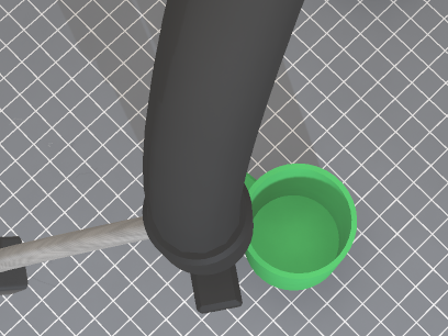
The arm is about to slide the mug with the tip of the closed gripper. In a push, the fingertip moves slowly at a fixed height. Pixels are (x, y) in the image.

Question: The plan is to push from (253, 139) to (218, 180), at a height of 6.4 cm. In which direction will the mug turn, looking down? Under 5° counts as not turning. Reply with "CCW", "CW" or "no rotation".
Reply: CCW
